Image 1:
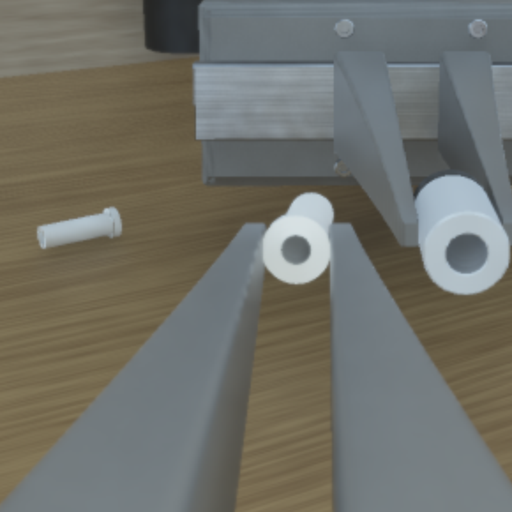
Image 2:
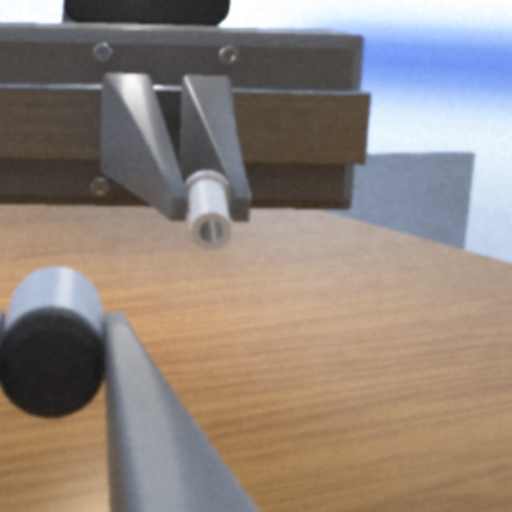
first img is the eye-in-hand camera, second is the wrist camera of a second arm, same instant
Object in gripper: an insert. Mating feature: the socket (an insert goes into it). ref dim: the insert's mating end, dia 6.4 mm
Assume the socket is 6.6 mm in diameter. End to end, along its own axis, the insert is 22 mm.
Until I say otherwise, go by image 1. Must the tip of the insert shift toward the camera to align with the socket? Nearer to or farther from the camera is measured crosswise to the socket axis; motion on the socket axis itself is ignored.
no

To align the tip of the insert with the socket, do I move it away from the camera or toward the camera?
away

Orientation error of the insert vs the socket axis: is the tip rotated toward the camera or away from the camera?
away

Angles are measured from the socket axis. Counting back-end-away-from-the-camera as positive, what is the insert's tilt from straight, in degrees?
-7 degrees

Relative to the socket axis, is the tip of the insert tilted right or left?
right

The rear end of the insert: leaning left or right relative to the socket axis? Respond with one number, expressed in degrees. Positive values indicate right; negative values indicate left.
-3

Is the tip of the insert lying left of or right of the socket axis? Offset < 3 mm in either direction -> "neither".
left

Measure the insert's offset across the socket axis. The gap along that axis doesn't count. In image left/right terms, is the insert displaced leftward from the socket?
Yes

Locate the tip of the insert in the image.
(311, 214)

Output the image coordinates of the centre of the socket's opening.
(467, 254)

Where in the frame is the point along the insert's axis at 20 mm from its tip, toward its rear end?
(297, 246)

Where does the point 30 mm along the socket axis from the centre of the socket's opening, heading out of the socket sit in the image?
(495, 332)

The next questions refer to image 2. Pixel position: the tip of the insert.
(211, 231)

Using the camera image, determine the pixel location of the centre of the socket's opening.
(55, 311)

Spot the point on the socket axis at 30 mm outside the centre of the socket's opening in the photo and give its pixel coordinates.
(60, 263)

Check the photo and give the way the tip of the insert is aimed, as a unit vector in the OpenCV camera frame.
[-0.05, 0.31, -0.95]

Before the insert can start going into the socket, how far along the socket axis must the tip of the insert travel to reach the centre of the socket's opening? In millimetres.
11.3 mm

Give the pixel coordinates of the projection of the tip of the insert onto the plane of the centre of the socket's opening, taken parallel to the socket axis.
(220, 247)

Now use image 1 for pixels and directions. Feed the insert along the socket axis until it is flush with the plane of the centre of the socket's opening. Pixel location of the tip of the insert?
(312, 192)

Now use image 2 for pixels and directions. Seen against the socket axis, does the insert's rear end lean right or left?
right

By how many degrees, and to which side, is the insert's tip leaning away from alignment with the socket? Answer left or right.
4 degrees, left
